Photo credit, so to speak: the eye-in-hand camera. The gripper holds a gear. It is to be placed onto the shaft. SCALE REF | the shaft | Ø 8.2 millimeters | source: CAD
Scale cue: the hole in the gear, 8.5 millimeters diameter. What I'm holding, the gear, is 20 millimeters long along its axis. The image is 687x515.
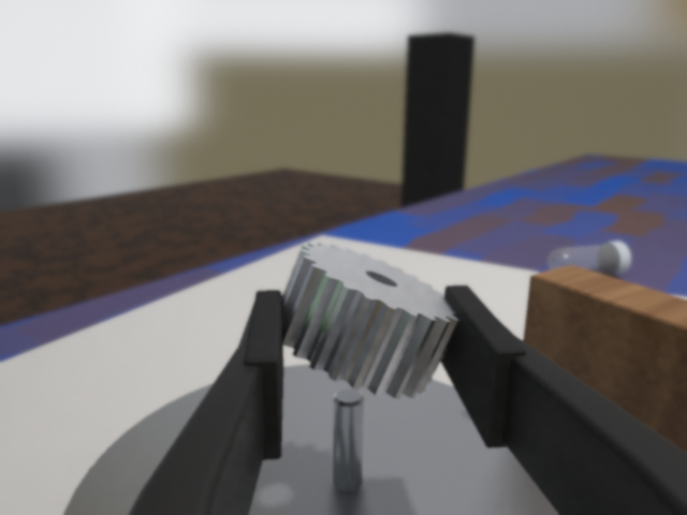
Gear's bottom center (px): x=350, y=349
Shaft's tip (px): x=348, y=395
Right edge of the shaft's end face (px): x=361, y=395
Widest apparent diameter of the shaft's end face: 25 px
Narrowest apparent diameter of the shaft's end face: 13 px
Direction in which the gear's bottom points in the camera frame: [-0.37, 0.90, 0.22]
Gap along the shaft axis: 15.2 mm
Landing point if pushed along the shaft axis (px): x=350, y=402
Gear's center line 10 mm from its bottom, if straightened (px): x=351, y=312
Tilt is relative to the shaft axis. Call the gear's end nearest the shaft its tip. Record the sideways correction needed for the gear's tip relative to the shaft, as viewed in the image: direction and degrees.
Right, 22°
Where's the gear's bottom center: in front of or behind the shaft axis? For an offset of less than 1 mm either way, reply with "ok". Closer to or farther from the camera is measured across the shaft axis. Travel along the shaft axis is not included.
In front
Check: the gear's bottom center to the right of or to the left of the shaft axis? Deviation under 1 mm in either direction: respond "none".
none
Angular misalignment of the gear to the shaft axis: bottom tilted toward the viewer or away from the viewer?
Toward
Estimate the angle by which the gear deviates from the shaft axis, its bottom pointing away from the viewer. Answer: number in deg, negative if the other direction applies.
-4
